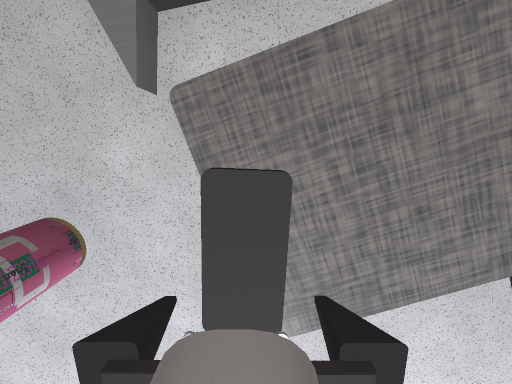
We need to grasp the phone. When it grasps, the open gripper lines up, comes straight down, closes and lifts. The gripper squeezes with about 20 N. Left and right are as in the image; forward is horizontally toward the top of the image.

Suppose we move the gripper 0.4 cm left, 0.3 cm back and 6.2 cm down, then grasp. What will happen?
It's held firmly, and lifts cleanly.

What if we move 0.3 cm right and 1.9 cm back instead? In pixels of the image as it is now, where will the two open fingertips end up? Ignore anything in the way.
(183, 326) and (317, 326)

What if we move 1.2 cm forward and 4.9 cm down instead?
(196, 245) and (301, 244)
